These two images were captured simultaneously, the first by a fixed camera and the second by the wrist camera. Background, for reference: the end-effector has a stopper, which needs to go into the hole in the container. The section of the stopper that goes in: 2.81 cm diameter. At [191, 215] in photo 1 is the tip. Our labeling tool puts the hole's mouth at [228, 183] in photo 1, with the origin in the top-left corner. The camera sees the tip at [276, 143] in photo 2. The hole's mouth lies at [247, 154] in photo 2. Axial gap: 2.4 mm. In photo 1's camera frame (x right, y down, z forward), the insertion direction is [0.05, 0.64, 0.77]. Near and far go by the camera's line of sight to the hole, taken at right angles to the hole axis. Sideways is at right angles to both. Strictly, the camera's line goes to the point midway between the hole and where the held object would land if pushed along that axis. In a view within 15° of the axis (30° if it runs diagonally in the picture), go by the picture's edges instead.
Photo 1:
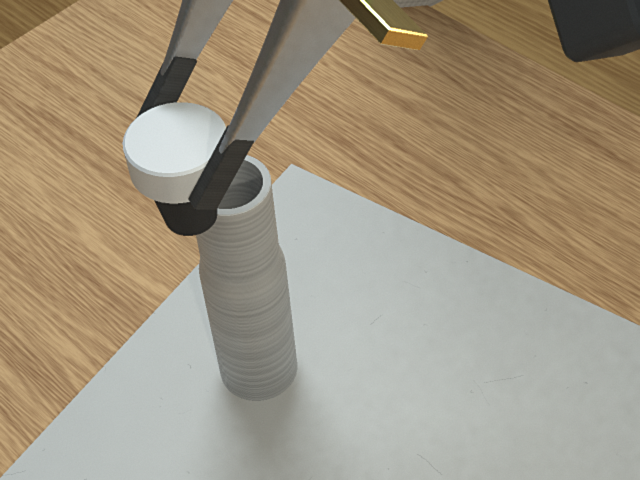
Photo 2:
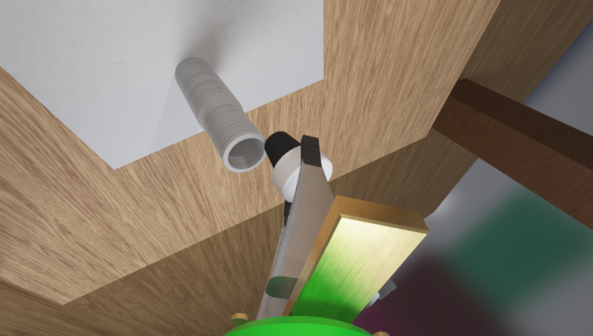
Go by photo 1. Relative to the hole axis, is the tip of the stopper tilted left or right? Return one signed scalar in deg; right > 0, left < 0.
0
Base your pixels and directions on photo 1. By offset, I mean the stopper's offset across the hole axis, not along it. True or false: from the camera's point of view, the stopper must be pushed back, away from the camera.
True
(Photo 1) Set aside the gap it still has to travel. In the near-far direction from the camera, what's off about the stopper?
It's too near the camera.
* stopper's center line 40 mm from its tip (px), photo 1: [176, 146]
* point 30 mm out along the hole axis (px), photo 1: [220, 131]
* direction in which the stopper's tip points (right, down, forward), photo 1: [0.05, 0.64, 0.77]
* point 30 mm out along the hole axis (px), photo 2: [264, 181]
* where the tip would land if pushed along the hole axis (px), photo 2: [275, 141]
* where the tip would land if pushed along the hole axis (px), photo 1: [191, 219]
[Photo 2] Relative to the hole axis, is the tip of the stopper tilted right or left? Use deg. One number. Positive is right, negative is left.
0
